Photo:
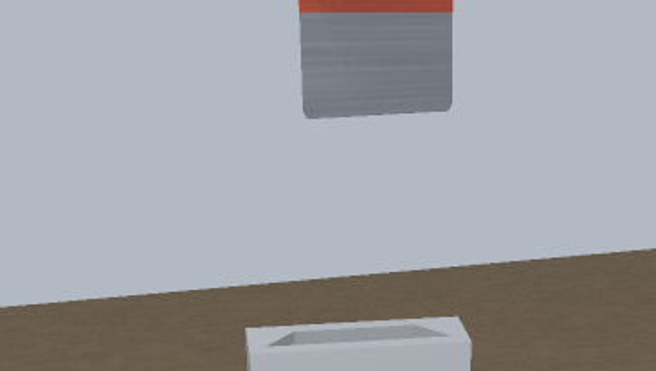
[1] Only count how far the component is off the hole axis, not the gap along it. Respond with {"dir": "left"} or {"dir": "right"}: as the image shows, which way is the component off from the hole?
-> {"dir": "right"}
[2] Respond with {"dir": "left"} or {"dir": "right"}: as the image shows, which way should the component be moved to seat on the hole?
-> {"dir": "left"}
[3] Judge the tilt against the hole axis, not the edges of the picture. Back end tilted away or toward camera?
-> away
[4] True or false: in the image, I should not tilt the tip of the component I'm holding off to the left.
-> False
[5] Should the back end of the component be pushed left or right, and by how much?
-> Right, 2°
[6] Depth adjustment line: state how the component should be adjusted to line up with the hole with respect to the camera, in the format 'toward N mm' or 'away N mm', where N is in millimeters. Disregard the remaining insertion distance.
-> toward 7.6 mm
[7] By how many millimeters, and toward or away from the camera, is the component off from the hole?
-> 7.6 mm away from the camera.
